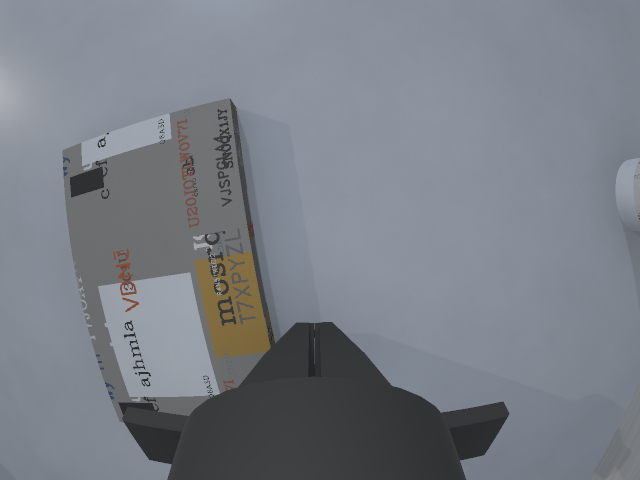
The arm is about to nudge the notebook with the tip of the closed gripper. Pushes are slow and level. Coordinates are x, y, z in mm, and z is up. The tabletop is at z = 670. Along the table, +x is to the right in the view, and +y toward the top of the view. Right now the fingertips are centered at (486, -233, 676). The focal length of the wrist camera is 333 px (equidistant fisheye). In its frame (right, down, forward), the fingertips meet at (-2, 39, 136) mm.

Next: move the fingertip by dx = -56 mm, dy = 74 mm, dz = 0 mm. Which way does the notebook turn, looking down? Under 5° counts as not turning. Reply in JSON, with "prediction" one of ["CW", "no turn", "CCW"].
{"prediction": "CCW"}

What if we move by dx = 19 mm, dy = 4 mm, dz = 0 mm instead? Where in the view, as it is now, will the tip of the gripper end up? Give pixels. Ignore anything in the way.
(359, 324)

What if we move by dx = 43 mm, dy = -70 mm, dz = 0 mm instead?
(400, 455)

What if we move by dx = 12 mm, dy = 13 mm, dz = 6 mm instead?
(345, 306)
